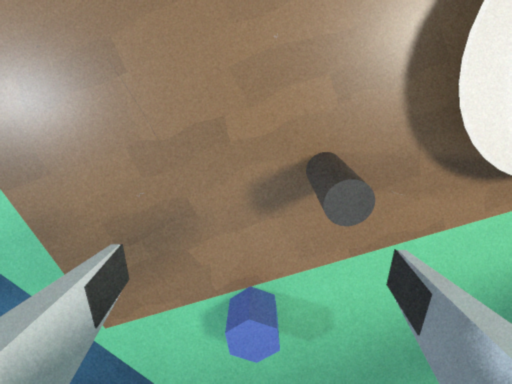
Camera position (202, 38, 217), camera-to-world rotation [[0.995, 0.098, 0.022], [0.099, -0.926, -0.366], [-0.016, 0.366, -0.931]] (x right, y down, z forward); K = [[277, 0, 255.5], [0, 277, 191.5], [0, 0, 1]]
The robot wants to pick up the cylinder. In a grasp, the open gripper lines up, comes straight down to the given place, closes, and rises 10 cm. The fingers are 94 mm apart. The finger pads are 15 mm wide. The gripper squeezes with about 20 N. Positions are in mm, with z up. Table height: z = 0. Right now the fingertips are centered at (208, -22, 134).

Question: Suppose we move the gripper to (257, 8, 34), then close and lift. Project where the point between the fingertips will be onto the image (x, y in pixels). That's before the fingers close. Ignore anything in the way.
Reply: (338, 140)

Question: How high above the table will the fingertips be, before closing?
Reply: 34 mm

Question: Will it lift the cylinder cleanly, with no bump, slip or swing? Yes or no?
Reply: No

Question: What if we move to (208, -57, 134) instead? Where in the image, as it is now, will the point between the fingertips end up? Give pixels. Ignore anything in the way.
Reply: (248, 335)

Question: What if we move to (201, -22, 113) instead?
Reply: (243, 233)

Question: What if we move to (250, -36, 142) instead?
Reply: (372, 321)

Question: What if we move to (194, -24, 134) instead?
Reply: (219, 266)

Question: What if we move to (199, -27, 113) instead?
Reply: (236, 241)

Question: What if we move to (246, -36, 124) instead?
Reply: (346, 285)

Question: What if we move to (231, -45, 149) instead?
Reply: (317, 350)
